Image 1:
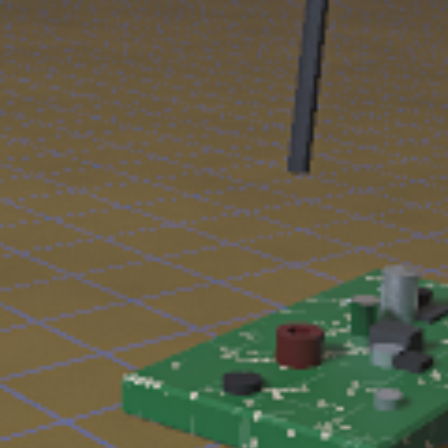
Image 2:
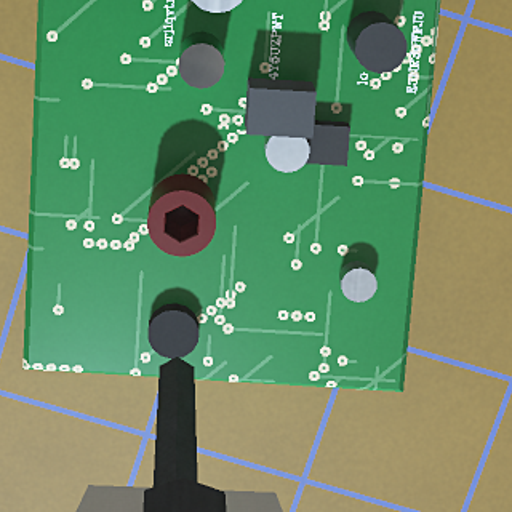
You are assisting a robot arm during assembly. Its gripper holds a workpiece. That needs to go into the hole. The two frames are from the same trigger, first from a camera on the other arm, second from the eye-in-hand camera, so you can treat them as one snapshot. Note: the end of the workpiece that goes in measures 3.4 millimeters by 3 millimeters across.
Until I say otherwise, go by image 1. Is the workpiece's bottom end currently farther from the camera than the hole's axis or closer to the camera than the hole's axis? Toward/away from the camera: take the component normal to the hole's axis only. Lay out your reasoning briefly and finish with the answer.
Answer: Image 1: tip at (298, 172), hole at (300, 330)
Image 2: tip at (176, 375), hole at (181, 223)
Let g be the gap along the axis, d the offset away from image 1's camera, and s the offset to the right in image 1
s ≈ -1.1 mm
In image 1 it looks 24.1 mm out along the axis: 0.94 g + 0.33 d = 24.1
In image 2 it looks 12.5 mm out along the axis: 0.4 g - 0.77 d - 0.49 s = 12.5
Solving: g = 26.3 mm, d = -1.9 mm
Answer: closer
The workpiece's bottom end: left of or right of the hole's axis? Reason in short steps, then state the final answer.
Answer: Tip at (298, 172), hole at (300, 330)
Gap along the axis ≈ 26.2 mm
Pushed straight in, it lands at (293, 334)
Its miss has a component of 6.8 px left
Scale that way ≈ 6.27 px/mm
Offset = 6.8 / 6.27 = 1.1 mm
Answer: left
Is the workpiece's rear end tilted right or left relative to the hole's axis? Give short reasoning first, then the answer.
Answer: Tip at (298, 172)
20 mm back along its center line: (312, 40)
If it were straight, that would be at (302, 40)
The difference has a component of 10.8 px right
At about 6.71 px/mm, that's 10.8 / 6.71 = 1.6 mm
Its rear end leans asin(1.6 / 20) = 5° that way, so its tip points left
Answer: right
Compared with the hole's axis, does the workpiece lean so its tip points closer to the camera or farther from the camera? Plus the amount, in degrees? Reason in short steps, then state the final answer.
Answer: If it were straight, the workpiece would be seen about 78° from end-on
It's seen about 84° from end-on
Its rear end leans 84 - 78 = 6° farther from the camera, so its tip points closer to the camera
Answer: 6 deg closer
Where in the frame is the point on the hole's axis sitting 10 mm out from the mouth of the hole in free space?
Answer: (301, 270)
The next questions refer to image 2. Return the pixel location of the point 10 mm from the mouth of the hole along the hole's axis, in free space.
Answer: (179, 264)
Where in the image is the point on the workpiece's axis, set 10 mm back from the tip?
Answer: (175, 435)
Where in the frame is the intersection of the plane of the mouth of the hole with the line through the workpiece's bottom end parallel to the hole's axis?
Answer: (181, 241)
